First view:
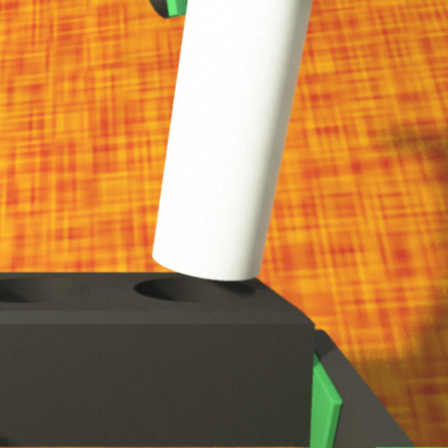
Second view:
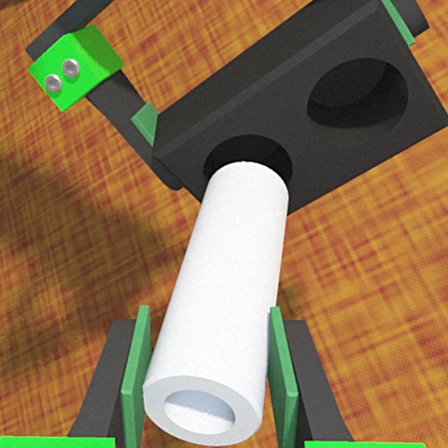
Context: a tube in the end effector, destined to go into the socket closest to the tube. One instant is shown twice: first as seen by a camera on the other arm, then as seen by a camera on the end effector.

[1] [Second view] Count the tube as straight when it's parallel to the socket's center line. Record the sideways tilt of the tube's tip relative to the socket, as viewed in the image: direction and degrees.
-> Right, 10°
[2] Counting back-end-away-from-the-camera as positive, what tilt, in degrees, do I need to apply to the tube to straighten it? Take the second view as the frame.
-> 3 degrees
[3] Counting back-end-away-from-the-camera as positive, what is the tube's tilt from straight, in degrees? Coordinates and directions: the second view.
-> -3 degrees
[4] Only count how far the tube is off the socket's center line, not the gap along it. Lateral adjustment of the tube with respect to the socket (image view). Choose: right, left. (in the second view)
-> Right
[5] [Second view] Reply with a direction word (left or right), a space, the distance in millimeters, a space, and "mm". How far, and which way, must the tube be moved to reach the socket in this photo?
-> right 0.8 mm
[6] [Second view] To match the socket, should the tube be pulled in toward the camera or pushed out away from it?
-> Pulled in
